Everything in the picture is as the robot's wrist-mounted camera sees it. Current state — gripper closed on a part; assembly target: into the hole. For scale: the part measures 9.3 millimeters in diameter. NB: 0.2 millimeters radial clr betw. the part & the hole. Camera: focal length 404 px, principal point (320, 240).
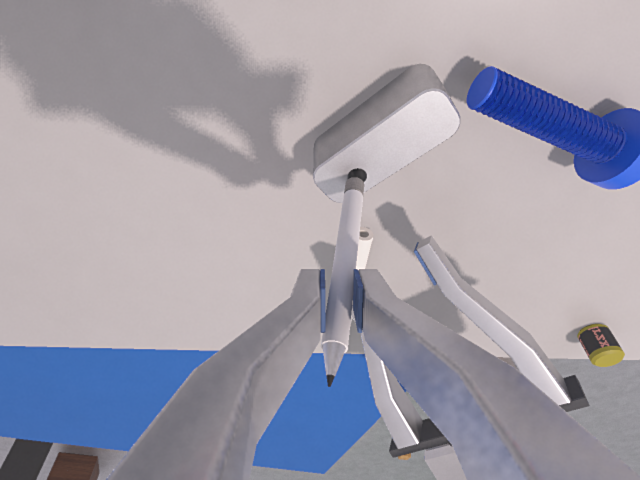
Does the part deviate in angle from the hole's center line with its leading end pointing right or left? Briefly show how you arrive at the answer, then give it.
Leading end at (355, 183)
50 mm back along its center line: (345, 260)
If it were straight, that would be at (362, 255)
The difference has a component of 18.3 px left
At about 2.48 px/mm, that's 18.3 / 2.48 = 7.4 mm
Its rear end leans asin(7.4 / 50) = 9° that way, so its leading end points right
So: Right
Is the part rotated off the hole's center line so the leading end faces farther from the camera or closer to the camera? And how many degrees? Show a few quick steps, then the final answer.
Leading end at (355, 183)
50 mm back along its center line: (345, 260)
If it were straight, that would be at (362, 255)
The difference has a component of 4.2 px farther from the camera
At about 1.74 px/mm, that's 4.2 / 1.74 = 2.4 mm
Its rear end leans asin(2.4 / 50) = 3° that way, so its leading end points closer to the camera
So: Closer, 3 degrees
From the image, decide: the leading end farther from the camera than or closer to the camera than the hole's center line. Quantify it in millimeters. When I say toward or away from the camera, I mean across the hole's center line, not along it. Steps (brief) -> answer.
Leading end at (355, 183), hole at (357, 176)
Gap along the axis ≈ 2.9 mm
Pushed straight in, it lands at (354, 180)
Its miss has a component of 3.3 px farther from the camera
Scale that way ≈ 1.68 px/mm
Offset = 3.3 / 1.68 = 2.0 mm
So: Farther, 2.0 mm
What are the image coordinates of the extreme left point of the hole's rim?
(347, 177)
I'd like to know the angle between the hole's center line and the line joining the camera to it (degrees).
34 degrees
